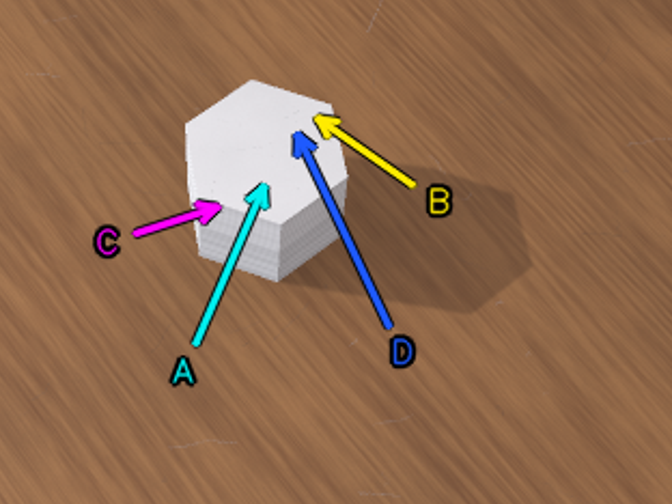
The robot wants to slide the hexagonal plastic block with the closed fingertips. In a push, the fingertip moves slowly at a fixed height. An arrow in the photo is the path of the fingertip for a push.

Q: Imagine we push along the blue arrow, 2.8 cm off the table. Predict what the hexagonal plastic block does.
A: It slides, and turns counterclockwise by about 40° (seen from above).
